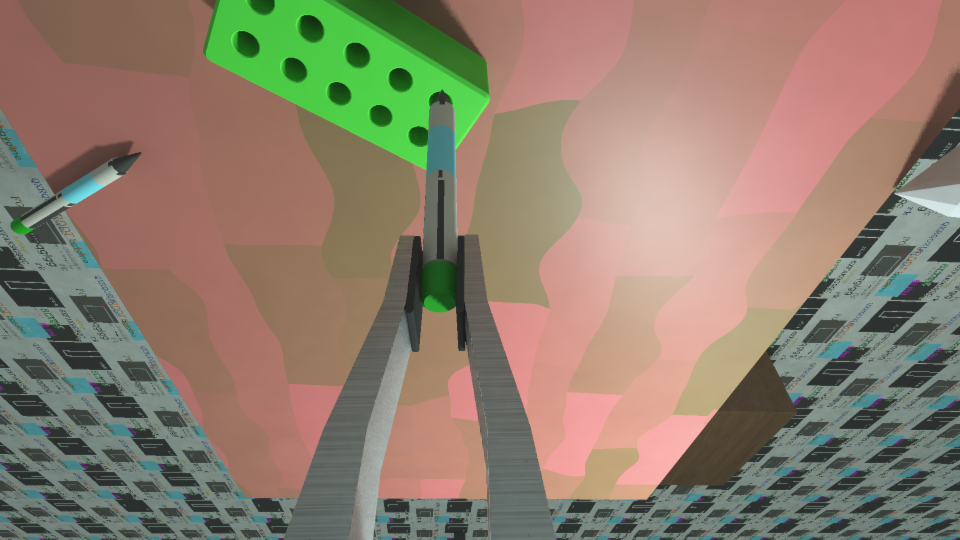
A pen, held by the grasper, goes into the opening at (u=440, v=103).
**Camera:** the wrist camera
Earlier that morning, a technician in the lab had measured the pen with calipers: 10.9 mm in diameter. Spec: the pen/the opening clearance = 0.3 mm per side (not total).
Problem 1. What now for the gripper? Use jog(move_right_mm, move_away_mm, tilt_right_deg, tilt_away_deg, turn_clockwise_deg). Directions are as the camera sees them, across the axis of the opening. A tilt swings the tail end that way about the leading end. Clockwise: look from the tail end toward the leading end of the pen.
jog(-0.6, 15.6, -1, -2, 0)
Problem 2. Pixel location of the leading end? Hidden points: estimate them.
(442, 90)
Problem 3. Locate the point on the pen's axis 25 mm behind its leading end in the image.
(441, 120)
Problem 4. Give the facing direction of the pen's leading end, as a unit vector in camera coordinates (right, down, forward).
[-0.04, -0.73, 0.68]
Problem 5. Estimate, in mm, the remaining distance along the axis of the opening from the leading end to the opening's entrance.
18.6 mm
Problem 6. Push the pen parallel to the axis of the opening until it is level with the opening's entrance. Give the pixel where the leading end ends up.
(443, 72)
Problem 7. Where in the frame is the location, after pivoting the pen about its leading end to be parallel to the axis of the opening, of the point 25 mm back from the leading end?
(440, 119)
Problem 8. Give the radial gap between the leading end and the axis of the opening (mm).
15.7 mm
